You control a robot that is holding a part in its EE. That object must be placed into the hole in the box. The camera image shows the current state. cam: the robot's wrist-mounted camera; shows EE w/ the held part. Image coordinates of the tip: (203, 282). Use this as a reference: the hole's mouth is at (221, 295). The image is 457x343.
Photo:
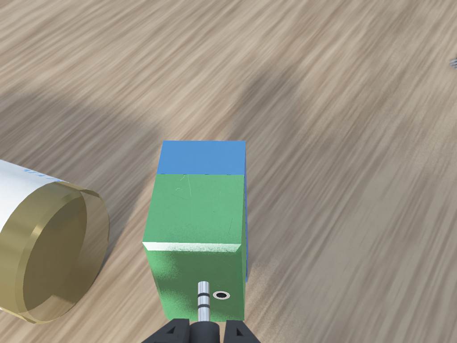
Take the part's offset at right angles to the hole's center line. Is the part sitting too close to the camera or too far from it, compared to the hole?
Too close
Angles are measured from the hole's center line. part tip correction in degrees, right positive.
6
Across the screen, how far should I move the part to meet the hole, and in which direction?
6 mm to the right
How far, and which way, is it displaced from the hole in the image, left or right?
6 mm left
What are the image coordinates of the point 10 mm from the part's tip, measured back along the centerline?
(203, 314)
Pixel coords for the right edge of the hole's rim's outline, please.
(226, 295)
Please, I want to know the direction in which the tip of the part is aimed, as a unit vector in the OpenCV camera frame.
[-0.04, -0.74, 0.67]
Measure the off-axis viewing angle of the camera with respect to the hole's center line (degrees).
62
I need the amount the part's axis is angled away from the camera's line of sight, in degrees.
61
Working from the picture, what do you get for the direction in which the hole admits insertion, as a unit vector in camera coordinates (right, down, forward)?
[0.05, -0.74, 0.67]
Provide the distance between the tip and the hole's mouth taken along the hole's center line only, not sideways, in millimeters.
13
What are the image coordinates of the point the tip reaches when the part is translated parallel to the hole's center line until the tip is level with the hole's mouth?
(207, 244)
